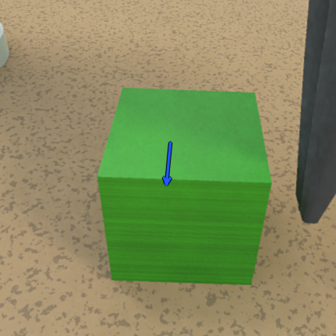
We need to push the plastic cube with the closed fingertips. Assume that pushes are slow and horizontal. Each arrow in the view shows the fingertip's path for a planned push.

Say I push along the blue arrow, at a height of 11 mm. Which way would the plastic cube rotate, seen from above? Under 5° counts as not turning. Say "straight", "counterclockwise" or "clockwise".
counterclockwise
